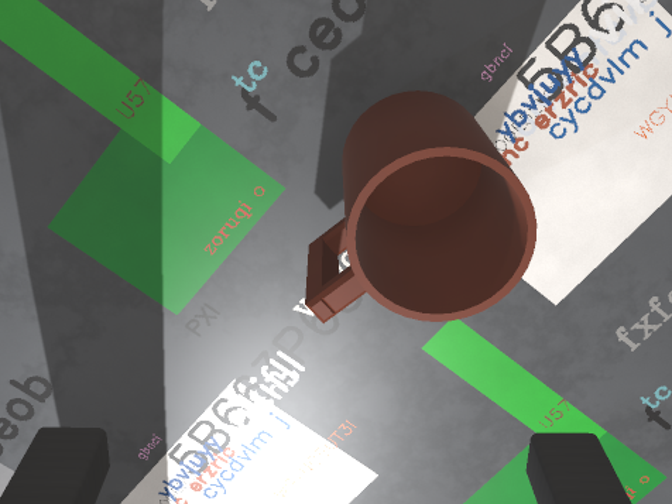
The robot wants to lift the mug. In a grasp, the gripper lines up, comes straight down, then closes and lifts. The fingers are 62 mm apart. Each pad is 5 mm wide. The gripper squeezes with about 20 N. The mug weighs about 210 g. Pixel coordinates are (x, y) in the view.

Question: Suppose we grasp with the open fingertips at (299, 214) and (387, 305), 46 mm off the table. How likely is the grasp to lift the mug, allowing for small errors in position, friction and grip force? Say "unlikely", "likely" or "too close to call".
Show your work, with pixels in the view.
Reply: Way in: clear.
The fingers overlap it by 35 mm from their tips.
Width at the pads: 8 mm
Once gripped, the pads press on it head-on.
Weight: about 210 g
Center of mass: (413, 198), 43 mm horizontally from the middle of where it's gripped
The pads can hold that.
Answer: likely
